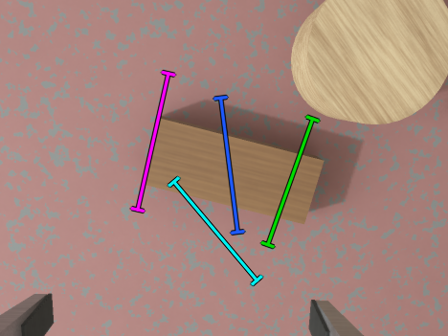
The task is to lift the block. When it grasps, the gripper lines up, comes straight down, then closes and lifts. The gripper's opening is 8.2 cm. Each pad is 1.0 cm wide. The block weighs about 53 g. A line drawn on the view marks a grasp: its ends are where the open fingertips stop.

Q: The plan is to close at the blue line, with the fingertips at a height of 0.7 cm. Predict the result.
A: It's held firmly, and lifts cleanly.
